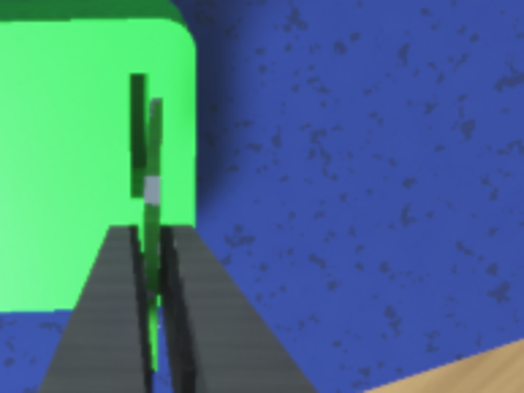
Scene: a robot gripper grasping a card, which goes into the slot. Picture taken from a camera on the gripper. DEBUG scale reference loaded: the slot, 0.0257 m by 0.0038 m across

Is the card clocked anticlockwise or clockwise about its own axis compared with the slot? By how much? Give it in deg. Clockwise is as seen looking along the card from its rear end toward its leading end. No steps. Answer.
0.8° clockwise
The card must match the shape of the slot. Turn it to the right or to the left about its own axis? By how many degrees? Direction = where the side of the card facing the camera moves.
0.8° left
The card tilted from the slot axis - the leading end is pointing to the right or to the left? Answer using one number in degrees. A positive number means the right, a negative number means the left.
6.8
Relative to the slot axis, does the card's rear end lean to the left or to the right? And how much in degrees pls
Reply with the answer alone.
6.8° left
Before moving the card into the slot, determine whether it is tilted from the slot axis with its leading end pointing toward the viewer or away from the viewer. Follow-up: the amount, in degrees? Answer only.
5.9° toward
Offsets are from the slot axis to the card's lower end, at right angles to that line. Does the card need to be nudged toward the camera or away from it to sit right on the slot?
Away from it
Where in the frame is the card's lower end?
(155, 159)
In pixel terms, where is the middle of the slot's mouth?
(139, 137)
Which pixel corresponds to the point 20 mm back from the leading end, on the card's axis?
(152, 238)
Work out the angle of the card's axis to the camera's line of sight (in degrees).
33.6
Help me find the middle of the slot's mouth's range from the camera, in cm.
13.8 cm
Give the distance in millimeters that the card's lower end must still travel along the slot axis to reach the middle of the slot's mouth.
13 mm
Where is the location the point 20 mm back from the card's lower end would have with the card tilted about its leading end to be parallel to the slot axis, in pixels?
(167, 223)
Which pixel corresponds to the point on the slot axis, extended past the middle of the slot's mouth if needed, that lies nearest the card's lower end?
(144, 170)
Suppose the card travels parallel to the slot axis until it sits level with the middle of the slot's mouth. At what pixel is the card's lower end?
(150, 126)
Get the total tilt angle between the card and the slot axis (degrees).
9.0
